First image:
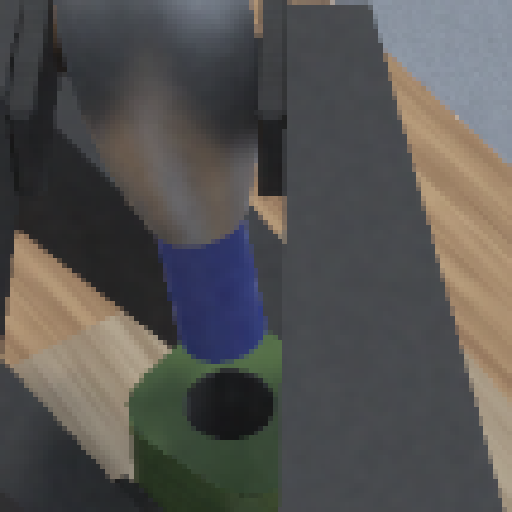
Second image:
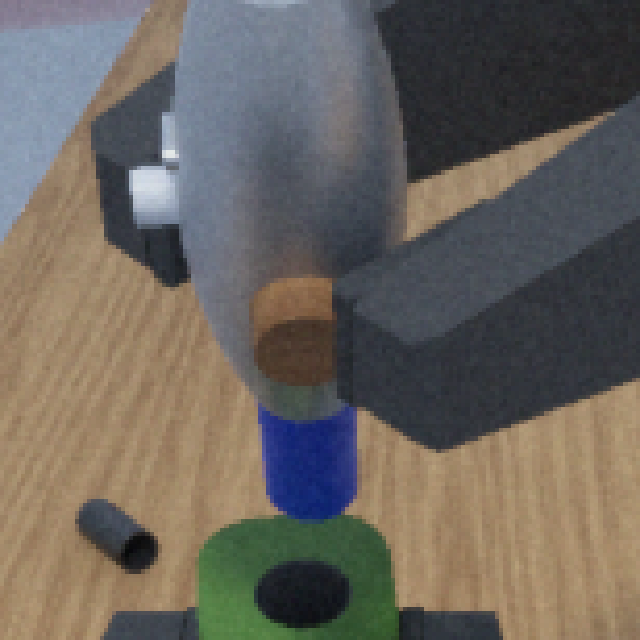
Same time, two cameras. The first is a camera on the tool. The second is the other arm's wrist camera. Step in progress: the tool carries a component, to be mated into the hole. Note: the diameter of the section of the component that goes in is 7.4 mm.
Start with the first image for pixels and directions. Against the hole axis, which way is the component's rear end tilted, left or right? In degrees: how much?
Left, 8 deg
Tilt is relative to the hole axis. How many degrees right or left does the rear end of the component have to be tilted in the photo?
8° right.
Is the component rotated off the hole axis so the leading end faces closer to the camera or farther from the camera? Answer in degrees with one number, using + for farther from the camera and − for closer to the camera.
-8
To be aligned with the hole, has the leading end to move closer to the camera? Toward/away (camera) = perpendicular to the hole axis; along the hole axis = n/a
No
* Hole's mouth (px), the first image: (229, 404)
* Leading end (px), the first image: (223, 335)
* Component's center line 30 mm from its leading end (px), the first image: (159, 37)
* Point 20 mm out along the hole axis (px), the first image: (223, 247)
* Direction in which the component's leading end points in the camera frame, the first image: [0.15, 0.82, 0.55]
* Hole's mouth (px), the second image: (303, 593)
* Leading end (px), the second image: (312, 486)
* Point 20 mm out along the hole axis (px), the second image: (290, 402)
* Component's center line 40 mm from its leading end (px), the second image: (282, 74)
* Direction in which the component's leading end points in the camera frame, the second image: [0.00, 0.52, 0.85]
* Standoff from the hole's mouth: 10.9 mm
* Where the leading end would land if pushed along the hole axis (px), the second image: (318, 585)
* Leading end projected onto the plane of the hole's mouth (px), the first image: (226, 417)
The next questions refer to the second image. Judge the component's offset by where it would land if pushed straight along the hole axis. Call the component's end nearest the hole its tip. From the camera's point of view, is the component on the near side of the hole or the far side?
The far side.
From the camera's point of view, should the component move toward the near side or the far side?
Toward the near side.
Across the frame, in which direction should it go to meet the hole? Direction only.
left
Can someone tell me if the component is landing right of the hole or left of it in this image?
It's landing right of it.
